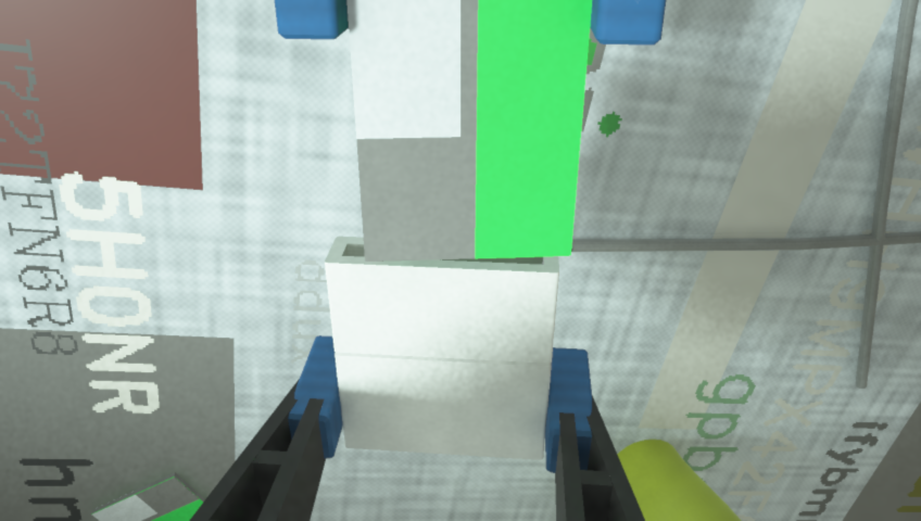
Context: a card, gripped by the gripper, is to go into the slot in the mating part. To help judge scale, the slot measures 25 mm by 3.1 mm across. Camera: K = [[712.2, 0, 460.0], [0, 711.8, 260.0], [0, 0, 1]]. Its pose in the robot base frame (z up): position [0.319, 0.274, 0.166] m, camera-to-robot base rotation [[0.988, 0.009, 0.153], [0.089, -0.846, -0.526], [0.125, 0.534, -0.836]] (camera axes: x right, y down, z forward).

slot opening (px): [443, 253]
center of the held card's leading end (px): [468, 255]
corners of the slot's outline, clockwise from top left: [347, 243], [543, 251], [544, 264], [341, 255]
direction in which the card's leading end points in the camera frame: [0.00, 0.88, 0.47]
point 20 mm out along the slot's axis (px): [441, 97]
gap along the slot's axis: 2.5 mm
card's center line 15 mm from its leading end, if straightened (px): [469, 134]
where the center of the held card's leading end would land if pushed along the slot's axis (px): [467, 273]
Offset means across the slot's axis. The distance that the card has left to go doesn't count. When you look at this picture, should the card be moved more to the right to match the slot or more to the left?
left
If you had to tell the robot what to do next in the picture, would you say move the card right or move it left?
I'd say move it left.
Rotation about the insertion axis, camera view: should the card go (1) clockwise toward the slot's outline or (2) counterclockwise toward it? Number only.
1
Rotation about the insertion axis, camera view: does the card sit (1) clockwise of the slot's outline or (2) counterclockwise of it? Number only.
2
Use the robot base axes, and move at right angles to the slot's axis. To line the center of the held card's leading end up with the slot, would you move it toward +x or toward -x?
-x
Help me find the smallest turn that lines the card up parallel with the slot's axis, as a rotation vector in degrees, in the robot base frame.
[3, 0, 0]
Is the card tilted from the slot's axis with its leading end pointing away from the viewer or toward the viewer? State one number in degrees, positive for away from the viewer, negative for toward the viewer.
-3
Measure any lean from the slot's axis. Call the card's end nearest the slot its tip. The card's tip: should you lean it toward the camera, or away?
away
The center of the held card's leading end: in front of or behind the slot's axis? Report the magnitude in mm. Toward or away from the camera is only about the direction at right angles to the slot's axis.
4.7 mm in front
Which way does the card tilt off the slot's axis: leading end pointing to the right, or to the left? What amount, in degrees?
0°
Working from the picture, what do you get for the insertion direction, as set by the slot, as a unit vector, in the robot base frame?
[0.08, -1.00, 0.03]
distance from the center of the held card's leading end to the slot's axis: 5.6 mm
